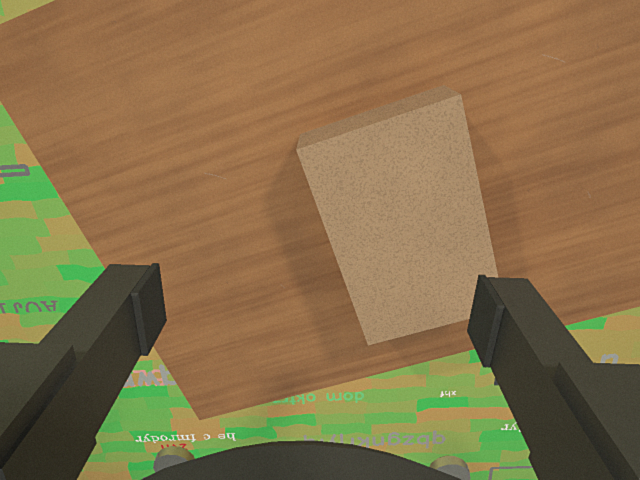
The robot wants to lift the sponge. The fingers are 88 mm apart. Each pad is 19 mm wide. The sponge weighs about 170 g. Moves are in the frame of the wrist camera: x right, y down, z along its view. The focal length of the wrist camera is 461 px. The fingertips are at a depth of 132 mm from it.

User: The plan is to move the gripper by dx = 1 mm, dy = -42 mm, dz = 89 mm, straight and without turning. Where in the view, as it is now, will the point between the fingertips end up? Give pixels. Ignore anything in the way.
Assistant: (321, 186)

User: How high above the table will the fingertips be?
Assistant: 6 mm

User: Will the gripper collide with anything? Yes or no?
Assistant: Yes
